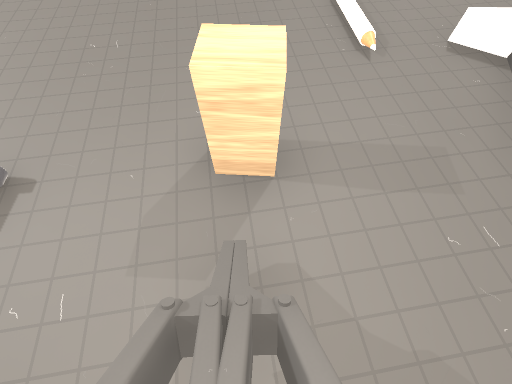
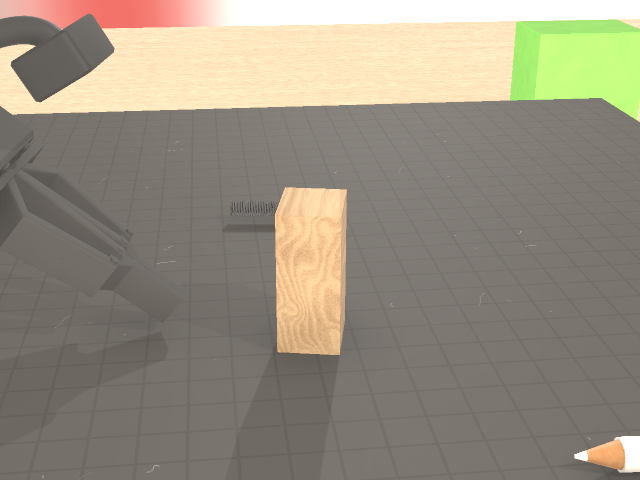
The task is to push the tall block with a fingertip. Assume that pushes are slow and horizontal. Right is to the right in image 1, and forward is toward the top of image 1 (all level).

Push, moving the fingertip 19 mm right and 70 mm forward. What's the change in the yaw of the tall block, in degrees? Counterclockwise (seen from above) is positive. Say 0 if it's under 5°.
25

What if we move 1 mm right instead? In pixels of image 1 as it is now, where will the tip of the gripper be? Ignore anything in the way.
(236, 256)

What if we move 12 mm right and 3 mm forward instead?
(258, 250)
